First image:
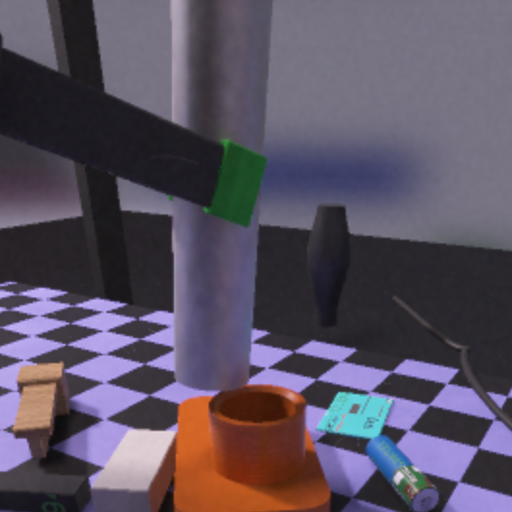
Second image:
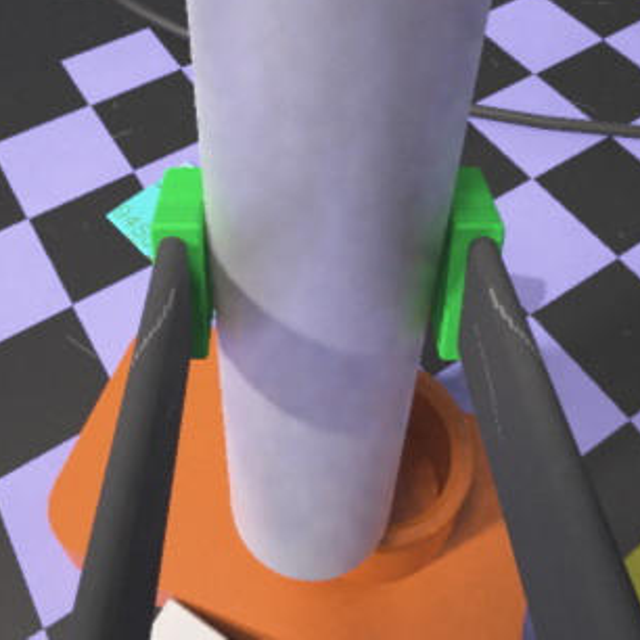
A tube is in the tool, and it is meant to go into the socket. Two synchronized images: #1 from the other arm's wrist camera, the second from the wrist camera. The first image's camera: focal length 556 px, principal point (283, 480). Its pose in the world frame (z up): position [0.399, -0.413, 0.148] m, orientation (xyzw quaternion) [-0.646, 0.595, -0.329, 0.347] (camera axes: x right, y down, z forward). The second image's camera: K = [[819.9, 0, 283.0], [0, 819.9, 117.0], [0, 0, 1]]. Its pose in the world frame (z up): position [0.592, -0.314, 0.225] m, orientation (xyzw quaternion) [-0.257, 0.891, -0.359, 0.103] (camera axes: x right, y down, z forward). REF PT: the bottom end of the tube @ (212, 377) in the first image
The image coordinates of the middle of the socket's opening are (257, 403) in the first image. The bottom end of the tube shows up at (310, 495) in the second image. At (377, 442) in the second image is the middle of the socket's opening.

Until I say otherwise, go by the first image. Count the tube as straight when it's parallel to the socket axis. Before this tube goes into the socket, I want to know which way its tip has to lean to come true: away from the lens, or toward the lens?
Away from the lens
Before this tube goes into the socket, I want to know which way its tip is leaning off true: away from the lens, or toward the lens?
Toward the lens
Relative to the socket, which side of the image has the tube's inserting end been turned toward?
Left
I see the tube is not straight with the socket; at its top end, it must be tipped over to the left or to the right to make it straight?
It must be tipped to the left.
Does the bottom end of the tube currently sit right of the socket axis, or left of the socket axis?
left
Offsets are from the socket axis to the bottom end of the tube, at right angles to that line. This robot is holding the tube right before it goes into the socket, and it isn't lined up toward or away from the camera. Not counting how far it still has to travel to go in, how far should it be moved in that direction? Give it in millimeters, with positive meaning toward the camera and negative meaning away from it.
+8.6 mm
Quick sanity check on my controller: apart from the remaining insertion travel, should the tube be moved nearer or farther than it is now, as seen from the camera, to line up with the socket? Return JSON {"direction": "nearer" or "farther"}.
{"direction": "nearer"}
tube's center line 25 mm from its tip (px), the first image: (213, 318)
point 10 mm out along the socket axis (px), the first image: (257, 380)
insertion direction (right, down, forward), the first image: [-0.01, 0.84, 0.54]
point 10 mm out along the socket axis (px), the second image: (381, 422)
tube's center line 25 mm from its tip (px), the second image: (313, 432)
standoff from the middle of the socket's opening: 8.5 mm
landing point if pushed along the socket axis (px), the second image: (309, 510)
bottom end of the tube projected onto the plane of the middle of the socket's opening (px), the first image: (213, 395)
